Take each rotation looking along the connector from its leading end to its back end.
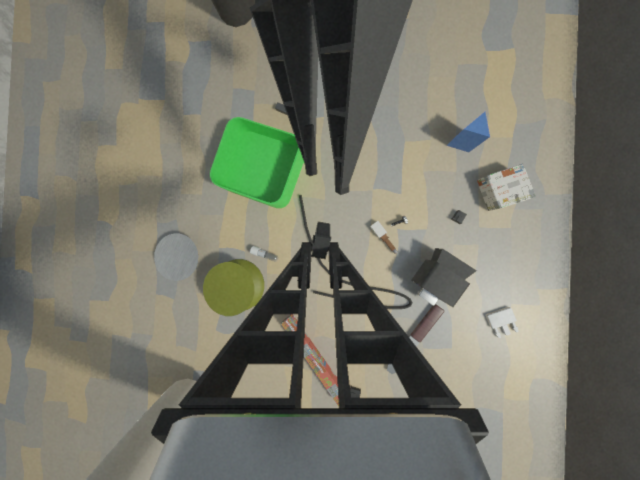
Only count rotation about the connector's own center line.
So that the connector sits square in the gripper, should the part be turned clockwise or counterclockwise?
clockwise

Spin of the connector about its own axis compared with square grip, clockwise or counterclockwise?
counterclockwise
